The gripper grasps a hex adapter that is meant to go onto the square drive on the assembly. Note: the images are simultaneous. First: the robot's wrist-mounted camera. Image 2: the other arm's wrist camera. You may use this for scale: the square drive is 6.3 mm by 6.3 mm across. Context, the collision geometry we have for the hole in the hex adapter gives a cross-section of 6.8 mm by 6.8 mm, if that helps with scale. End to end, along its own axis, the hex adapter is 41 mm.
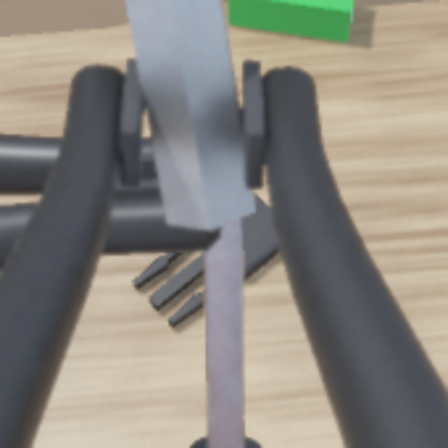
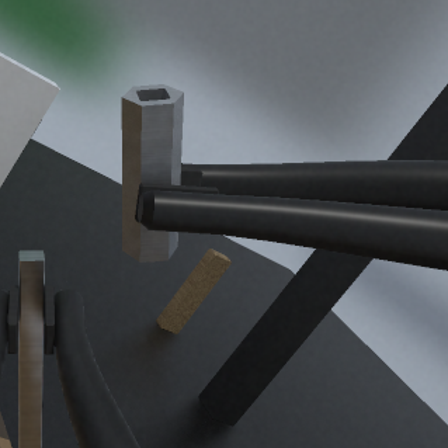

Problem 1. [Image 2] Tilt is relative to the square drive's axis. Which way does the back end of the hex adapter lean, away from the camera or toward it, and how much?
Toward the camera, 9 degrees.
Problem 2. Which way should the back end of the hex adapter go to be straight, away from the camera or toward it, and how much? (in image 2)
Away from the camera, 9 degrees.
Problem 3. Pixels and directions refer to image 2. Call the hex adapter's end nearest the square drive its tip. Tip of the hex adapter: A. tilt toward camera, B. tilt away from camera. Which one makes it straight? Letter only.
A
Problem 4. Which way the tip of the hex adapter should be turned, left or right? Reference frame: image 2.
It should be turned to the left.
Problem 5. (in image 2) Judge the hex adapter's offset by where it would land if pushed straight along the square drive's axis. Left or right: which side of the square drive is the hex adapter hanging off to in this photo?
right
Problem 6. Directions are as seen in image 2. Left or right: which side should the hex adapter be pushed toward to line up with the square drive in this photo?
left
